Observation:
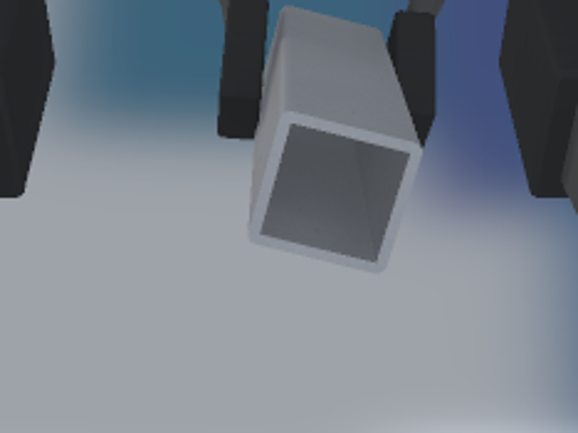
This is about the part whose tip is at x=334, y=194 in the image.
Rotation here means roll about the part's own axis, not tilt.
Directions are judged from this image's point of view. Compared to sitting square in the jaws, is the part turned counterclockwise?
no
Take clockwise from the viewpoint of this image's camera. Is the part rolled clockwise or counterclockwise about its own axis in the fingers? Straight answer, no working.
clockwise
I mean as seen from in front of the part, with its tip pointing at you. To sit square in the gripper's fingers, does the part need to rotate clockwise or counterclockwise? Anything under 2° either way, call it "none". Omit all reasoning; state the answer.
counterclockwise
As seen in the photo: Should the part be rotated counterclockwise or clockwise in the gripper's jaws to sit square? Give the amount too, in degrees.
counterclockwise, 10°
